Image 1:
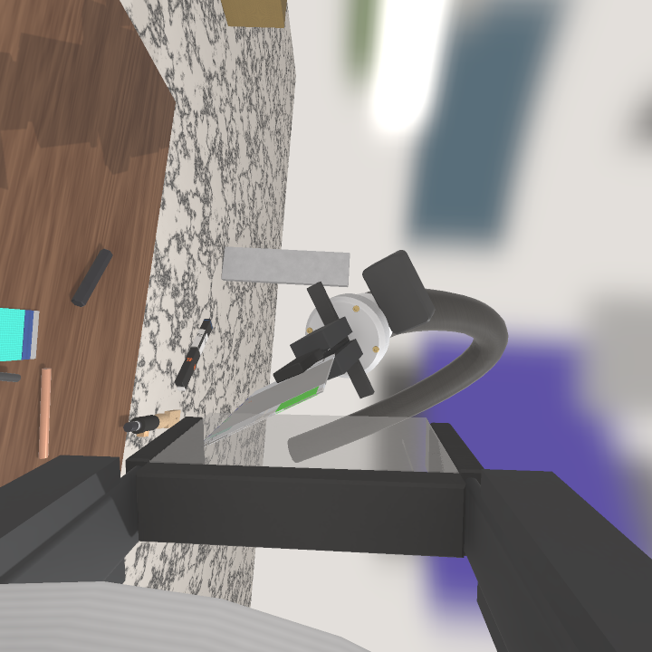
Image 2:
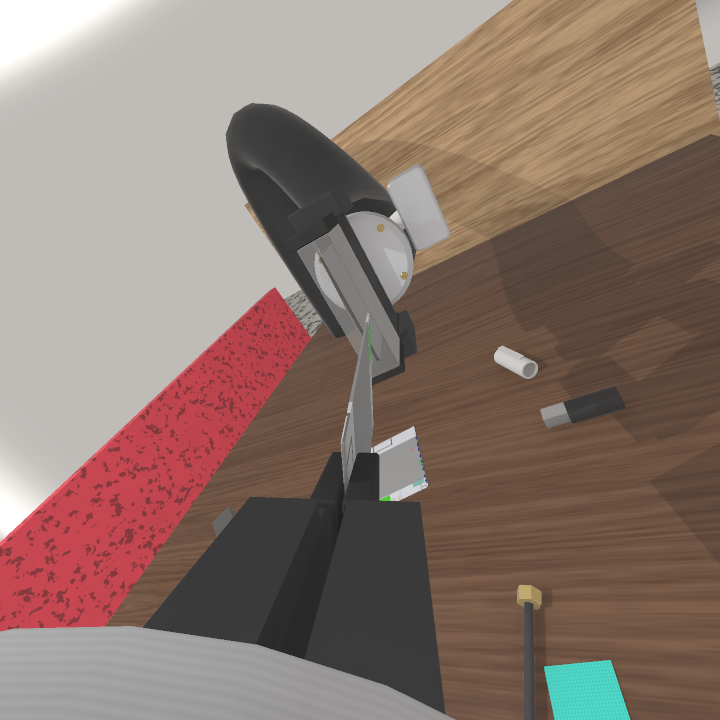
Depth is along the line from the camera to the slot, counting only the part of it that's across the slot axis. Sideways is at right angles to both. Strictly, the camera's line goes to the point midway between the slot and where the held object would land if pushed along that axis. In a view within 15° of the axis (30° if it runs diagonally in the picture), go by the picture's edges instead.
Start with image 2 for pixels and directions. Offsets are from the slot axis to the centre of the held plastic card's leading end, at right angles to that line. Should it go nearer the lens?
Yes
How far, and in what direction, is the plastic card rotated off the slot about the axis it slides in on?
26.0 degrees clockwise
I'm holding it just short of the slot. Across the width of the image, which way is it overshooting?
To the right.
